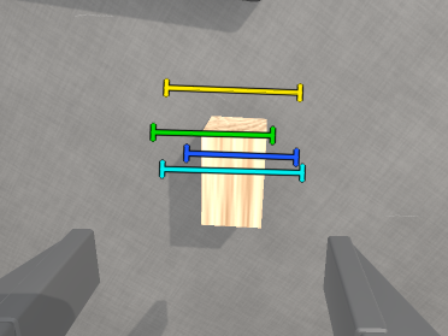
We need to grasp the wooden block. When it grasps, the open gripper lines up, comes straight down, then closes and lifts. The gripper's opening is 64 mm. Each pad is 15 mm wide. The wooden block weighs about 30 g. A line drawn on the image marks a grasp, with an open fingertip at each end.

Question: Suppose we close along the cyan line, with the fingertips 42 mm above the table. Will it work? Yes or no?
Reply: No
